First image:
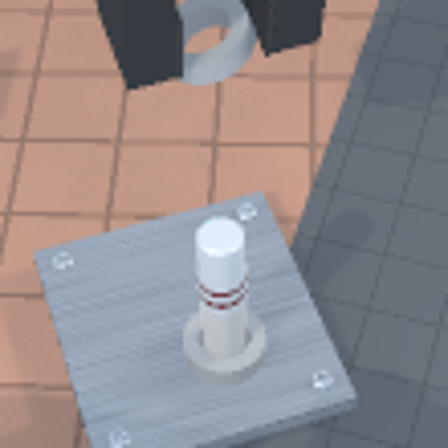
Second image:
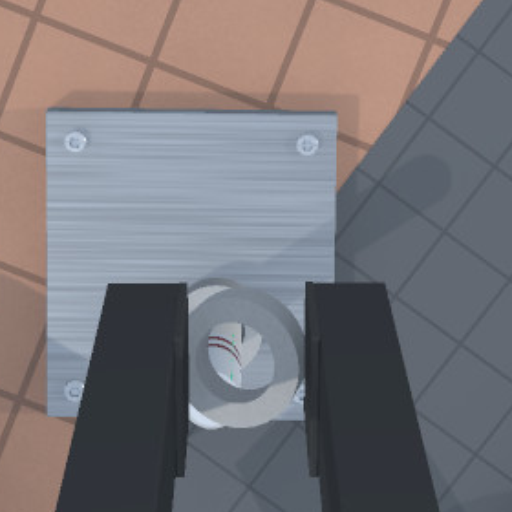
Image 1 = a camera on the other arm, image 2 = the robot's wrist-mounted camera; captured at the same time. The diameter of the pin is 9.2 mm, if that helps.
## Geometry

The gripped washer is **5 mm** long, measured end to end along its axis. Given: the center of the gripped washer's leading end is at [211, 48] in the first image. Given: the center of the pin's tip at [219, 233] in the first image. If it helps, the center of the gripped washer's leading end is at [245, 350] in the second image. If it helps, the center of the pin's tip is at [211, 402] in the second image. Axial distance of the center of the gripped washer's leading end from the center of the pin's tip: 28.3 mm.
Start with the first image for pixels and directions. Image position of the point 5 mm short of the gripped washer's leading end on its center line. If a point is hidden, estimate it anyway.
[202, 30]
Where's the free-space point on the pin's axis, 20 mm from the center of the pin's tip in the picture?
[216, 160]
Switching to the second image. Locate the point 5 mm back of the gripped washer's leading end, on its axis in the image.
[235, 362]
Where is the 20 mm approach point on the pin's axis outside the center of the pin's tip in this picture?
[207, 458]
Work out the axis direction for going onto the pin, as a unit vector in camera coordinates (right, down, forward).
[0.01, -0.08, 1.00]
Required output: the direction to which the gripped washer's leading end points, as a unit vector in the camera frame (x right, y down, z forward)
[0.28, -0.06, 0.96]
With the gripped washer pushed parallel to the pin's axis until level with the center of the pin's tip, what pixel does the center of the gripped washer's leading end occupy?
[245, 286]
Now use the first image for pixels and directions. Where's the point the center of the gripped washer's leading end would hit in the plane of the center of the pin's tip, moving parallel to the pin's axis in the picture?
[215, 156]
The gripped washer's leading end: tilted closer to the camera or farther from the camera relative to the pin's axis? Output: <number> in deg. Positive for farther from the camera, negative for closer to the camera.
4
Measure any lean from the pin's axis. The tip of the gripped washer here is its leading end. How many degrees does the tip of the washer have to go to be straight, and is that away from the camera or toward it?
4°, toward the camera
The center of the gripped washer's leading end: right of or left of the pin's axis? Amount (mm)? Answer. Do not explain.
0 mm
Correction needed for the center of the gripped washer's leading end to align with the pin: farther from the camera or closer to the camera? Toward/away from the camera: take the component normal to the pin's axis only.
Closer
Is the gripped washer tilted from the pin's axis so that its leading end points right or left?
Right
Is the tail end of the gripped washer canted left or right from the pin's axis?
Left
